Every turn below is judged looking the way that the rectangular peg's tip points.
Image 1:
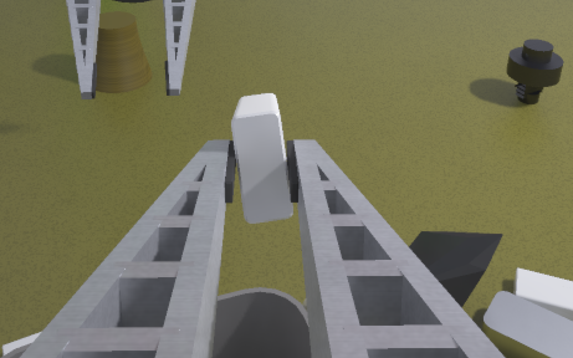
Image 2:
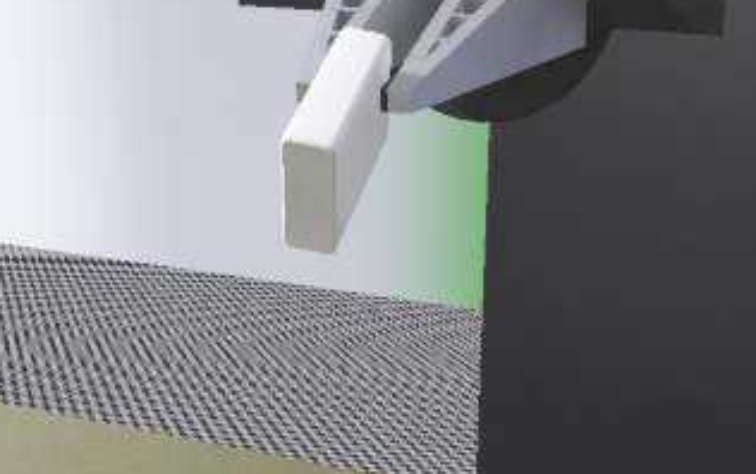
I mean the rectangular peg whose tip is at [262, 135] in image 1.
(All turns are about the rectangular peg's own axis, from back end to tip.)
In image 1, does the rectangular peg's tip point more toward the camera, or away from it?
Away

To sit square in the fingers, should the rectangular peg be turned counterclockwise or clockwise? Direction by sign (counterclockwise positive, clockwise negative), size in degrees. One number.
-7.9
